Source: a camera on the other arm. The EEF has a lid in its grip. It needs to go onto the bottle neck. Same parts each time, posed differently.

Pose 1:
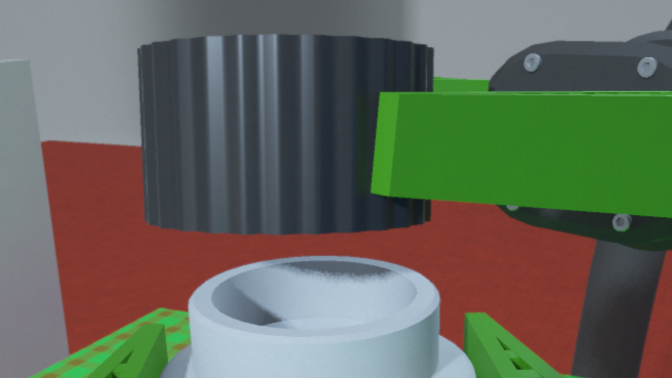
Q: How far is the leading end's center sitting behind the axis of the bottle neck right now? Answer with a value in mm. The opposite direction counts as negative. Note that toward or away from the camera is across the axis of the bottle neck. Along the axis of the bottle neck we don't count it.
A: 5
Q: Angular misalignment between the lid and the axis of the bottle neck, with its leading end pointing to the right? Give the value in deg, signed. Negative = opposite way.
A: -2
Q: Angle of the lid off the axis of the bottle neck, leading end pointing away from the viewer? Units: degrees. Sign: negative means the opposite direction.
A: -9
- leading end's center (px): x=289, y=218

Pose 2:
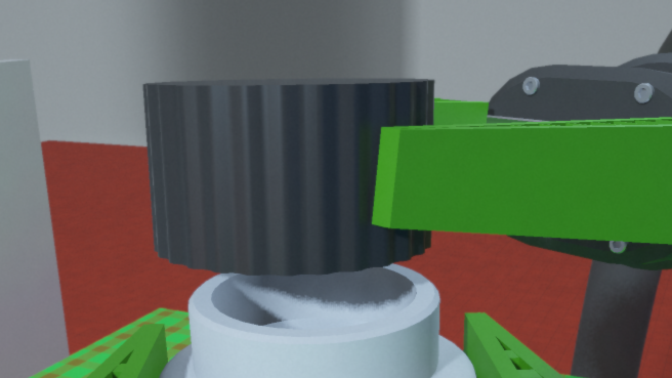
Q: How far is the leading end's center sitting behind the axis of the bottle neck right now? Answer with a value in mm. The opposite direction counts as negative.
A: 8
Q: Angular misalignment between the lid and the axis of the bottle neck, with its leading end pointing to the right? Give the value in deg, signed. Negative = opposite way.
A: -1
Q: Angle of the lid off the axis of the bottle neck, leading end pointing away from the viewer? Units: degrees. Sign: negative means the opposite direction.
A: -4
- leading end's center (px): x=293, y=242

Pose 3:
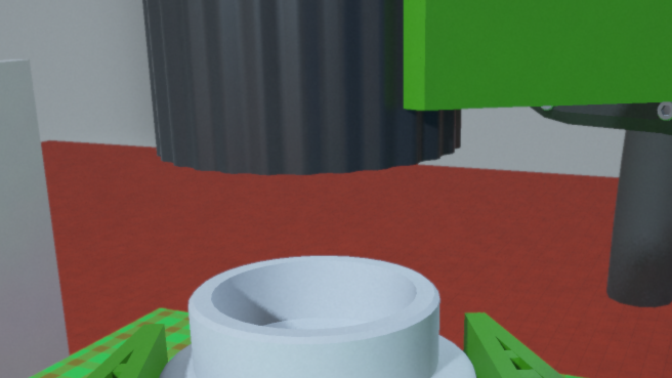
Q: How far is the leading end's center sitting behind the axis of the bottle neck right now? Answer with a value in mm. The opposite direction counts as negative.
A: 0
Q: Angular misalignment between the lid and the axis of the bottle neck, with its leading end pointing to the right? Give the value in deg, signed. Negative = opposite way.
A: 0
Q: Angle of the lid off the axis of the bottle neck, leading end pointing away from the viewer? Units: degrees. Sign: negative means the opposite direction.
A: 0
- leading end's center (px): x=309, y=145

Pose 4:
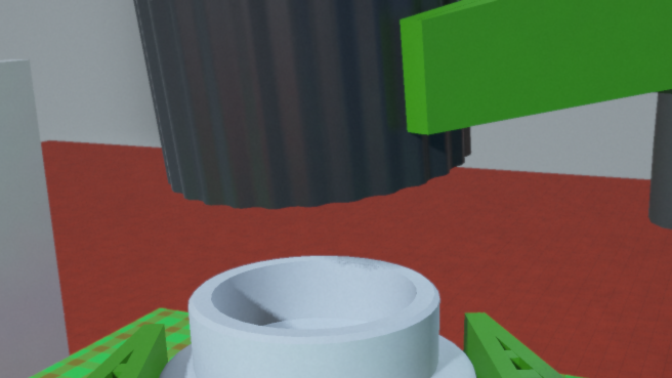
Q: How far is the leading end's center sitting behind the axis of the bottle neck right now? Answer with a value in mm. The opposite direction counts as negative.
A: -2
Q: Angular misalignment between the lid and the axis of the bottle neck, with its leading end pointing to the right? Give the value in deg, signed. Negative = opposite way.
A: 5
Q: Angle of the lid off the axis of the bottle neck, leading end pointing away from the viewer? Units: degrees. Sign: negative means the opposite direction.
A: 5
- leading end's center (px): x=319, y=159

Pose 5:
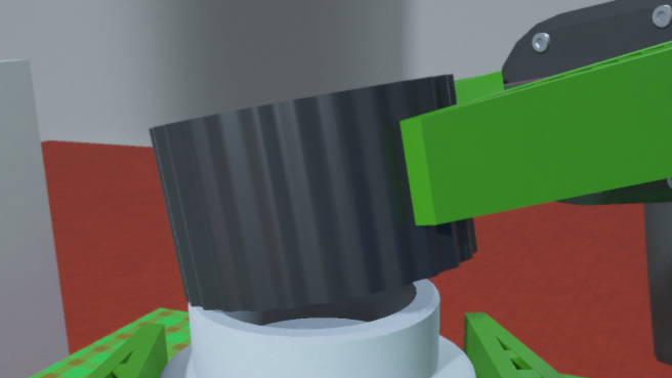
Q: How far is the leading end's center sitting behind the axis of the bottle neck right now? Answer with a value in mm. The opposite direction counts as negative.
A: -4
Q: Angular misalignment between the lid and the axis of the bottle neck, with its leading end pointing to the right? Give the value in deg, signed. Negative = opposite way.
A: 8
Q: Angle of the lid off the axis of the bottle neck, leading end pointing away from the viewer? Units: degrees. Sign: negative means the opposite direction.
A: -7
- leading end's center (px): x=331, y=269

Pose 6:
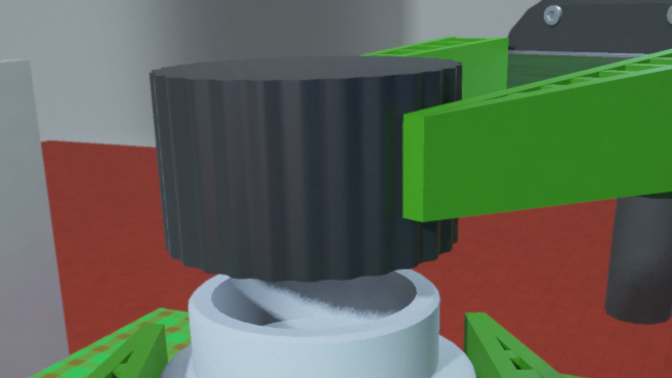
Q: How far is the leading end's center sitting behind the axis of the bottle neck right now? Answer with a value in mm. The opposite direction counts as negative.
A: 0
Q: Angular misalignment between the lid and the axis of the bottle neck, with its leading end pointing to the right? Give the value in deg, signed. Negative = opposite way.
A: 0
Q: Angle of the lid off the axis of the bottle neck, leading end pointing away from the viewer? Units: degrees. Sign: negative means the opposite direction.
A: 0
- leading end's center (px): x=312, y=236

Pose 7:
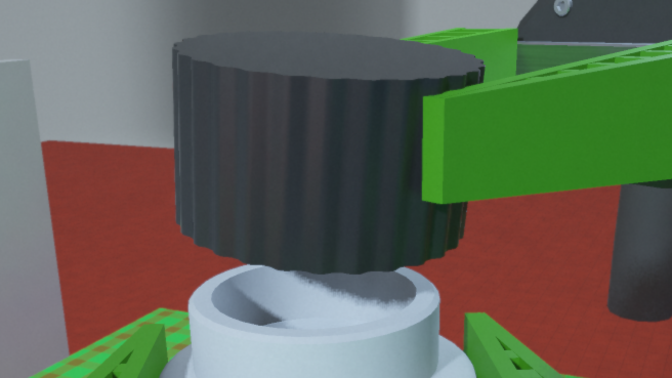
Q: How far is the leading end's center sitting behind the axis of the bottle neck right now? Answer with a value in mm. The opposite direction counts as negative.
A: 3
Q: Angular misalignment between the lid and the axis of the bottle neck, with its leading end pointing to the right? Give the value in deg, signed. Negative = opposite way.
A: -4
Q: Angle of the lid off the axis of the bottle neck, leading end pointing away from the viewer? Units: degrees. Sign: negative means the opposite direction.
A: 5
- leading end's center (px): x=320, y=218

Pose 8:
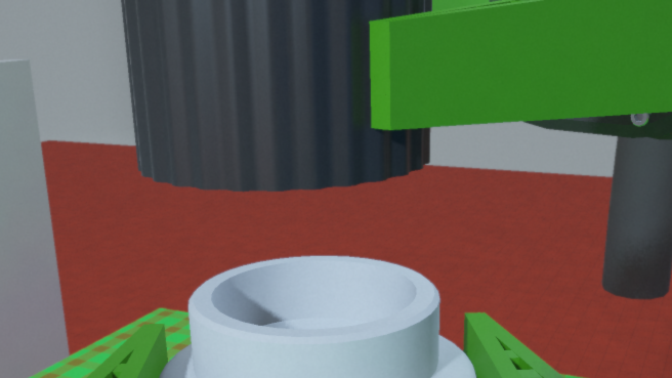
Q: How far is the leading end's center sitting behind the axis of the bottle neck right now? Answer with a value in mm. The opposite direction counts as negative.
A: 5
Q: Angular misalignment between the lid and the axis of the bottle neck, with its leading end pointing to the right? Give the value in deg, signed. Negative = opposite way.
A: 0
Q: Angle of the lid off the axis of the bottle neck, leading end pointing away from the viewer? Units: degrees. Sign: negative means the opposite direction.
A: 0
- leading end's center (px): x=285, y=160
